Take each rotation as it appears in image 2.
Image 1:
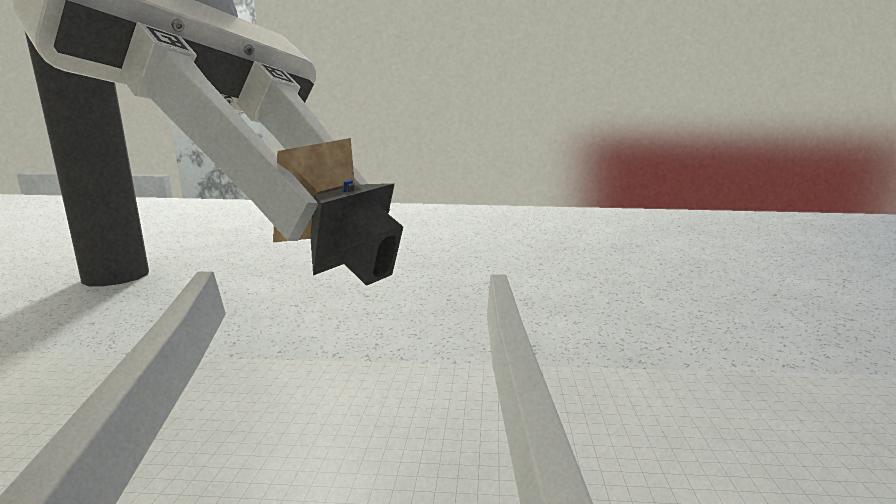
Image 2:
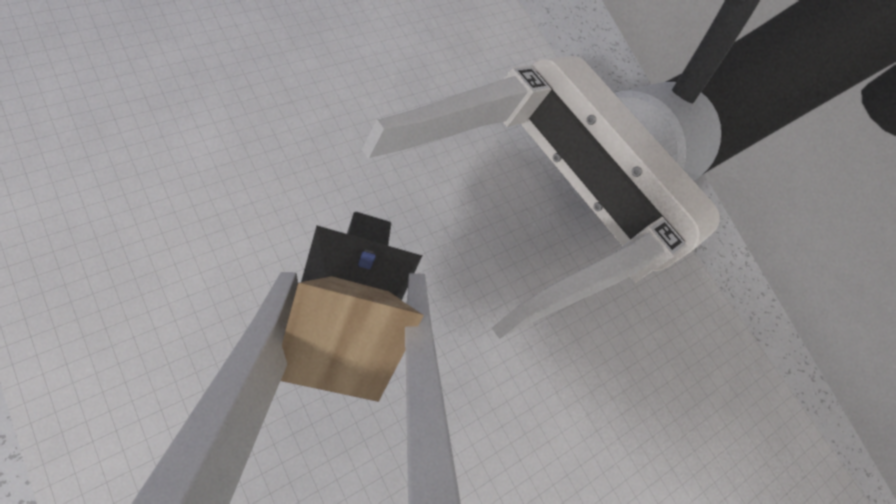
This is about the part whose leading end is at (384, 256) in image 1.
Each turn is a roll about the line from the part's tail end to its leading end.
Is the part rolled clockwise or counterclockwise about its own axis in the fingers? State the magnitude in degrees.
clockwise, 20°

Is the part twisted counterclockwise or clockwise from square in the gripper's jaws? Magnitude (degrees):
clockwise, 20°
